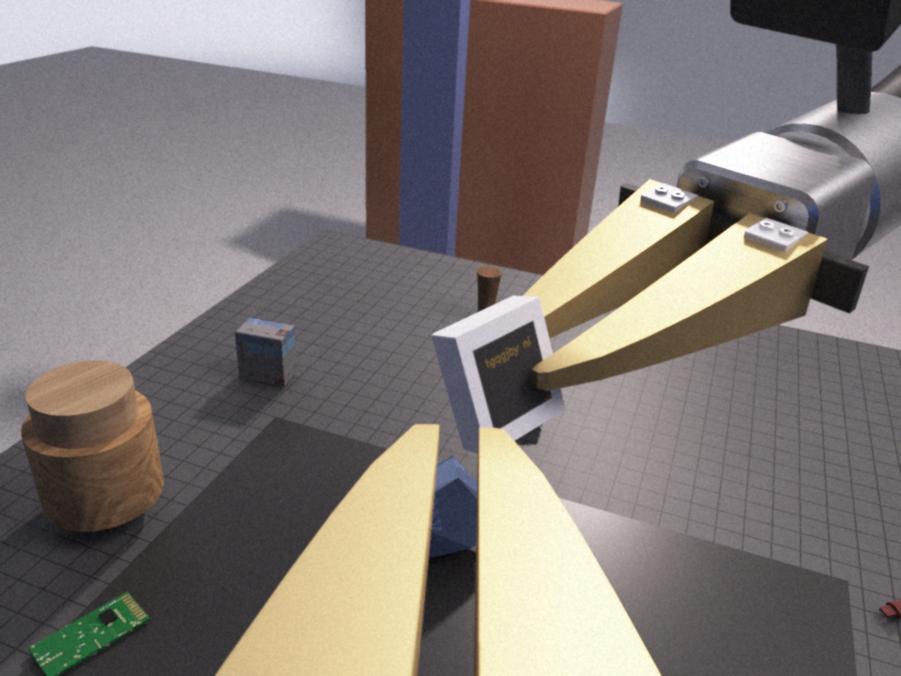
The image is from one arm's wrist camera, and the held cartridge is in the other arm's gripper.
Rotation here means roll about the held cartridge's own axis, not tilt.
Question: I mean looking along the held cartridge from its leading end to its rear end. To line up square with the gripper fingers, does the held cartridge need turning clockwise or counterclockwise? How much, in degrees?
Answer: Clockwise, 22 degrees

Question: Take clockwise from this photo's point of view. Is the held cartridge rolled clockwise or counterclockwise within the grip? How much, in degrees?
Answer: Counterclockwise, 22 degrees

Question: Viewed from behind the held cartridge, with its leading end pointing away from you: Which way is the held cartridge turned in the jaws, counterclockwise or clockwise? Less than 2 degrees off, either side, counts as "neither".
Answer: Clockwise

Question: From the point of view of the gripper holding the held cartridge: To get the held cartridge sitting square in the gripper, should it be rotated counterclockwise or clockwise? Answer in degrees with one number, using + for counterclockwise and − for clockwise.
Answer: 22
